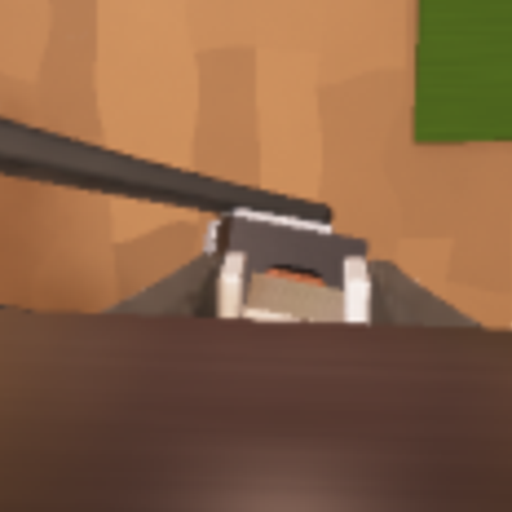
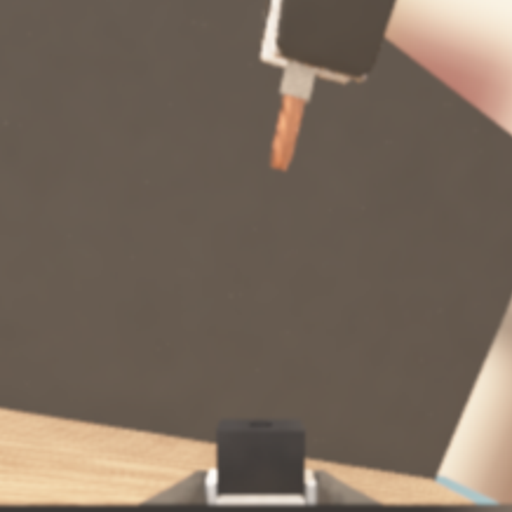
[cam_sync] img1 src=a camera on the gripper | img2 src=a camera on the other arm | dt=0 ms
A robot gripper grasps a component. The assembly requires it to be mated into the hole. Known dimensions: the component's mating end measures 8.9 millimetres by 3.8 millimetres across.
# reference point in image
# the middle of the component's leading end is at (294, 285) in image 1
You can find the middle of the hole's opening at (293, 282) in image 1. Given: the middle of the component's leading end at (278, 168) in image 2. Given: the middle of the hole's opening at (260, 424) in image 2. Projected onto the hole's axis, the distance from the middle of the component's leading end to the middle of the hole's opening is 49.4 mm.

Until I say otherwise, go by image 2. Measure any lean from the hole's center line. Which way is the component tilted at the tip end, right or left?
Left
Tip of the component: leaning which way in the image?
Left
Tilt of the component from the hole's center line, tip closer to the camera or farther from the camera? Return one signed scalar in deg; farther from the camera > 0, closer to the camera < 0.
+12
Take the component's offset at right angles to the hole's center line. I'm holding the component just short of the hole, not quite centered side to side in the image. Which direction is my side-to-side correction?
Leftward.
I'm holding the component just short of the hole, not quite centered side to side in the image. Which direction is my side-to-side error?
Rightward.
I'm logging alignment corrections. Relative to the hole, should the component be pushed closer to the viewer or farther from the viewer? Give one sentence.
It should be pushed farther from the viewer.
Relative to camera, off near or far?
Near
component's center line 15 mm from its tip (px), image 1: (293, 306)
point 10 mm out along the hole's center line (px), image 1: (308, 280)
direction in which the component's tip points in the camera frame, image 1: [0.00, -0.20, 0.98]
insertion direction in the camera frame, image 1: [-0.24, -0.01, 0.97]
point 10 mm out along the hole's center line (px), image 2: (260, 376)
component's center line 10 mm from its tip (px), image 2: (291, 110)
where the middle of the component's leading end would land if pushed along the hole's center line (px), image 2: (277, 430)
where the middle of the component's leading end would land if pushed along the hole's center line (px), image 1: (222, 291)
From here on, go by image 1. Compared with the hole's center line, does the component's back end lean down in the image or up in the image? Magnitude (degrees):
11° down
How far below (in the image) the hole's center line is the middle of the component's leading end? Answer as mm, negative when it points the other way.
+1
